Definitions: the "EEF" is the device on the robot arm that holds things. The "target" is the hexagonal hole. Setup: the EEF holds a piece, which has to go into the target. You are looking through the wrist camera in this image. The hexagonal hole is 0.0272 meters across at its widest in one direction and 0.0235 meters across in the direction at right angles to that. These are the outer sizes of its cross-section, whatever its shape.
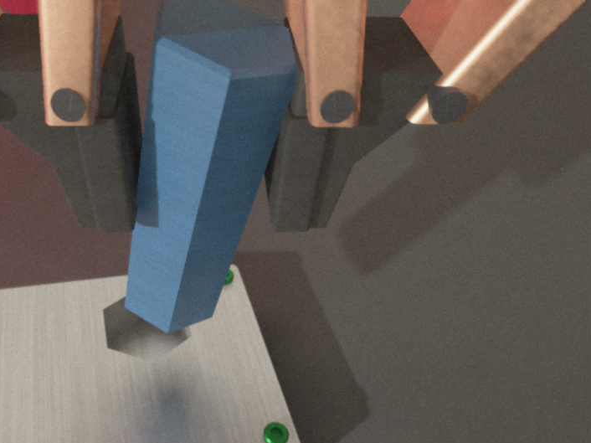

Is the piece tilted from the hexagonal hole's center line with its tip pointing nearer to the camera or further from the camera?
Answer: further
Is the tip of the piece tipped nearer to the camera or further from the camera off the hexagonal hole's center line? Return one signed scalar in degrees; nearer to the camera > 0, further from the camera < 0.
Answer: -3
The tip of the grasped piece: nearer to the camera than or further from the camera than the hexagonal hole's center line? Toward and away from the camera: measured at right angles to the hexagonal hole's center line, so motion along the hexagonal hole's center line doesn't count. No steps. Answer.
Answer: nearer
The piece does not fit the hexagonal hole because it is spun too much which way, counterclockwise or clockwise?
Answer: clockwise
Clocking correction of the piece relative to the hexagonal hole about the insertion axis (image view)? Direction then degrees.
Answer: CCW 12 deg
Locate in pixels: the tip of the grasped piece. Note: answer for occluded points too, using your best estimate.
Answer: [169, 294]
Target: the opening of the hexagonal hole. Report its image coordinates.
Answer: [146, 322]
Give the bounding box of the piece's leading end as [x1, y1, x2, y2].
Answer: [128, 262, 208, 330]
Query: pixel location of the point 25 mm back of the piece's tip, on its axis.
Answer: [187, 217]
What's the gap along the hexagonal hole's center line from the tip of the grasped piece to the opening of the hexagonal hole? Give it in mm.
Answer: 23.2 mm
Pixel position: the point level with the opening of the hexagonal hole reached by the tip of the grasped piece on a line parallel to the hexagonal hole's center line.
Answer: [168, 349]
